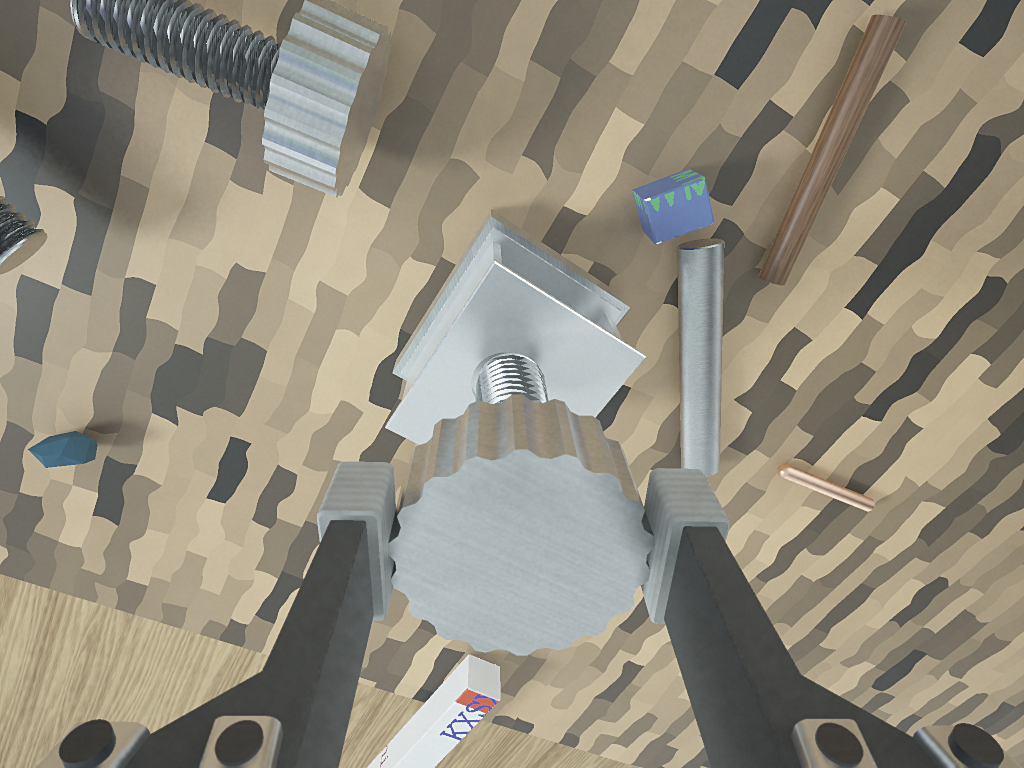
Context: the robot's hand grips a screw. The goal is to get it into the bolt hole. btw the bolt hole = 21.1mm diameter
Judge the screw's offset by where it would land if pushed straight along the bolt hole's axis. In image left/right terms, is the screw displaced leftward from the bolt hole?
No
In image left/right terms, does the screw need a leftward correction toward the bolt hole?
Yes
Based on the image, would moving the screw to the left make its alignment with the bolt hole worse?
No
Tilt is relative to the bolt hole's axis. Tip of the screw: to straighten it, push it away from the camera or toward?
Toward
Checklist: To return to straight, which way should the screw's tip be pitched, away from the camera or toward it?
The tip should be pitched 2° toward the camera.
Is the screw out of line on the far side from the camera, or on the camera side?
On the camera side, 4.6 mm.
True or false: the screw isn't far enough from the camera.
True
